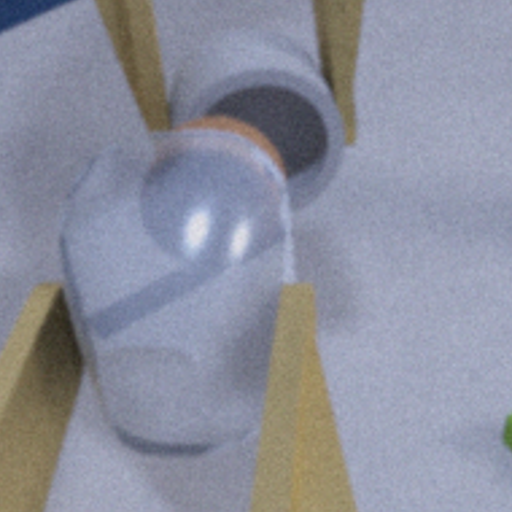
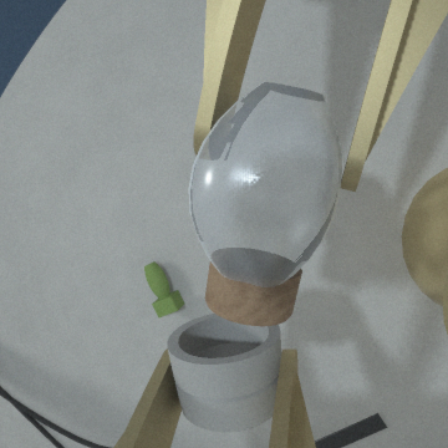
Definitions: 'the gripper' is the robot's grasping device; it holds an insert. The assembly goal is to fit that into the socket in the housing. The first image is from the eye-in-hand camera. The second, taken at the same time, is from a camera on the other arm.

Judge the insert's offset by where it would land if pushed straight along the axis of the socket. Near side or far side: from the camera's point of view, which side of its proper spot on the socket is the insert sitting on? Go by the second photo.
Near side

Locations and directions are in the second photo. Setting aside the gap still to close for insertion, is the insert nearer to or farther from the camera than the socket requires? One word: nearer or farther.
nearer

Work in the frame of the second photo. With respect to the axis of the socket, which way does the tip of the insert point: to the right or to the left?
left

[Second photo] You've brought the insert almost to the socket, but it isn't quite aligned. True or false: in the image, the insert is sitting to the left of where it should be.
False

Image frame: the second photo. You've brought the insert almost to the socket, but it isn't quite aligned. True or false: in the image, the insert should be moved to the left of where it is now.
True
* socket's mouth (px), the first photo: (260, 148)
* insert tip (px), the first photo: (219, 173)
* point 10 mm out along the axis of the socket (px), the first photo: (267, 173)
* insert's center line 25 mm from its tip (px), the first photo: (196, 255)
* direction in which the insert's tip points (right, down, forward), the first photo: [-0.02, -0.62, 0.79]
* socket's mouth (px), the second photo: (223, 334)
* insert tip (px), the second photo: (248, 306)
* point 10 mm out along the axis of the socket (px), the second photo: (219, 303)
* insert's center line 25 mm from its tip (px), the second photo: (265, 218)
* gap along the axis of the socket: 9.6 mm
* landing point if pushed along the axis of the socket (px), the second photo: (251, 337)
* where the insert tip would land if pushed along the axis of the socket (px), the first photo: (214, 148)
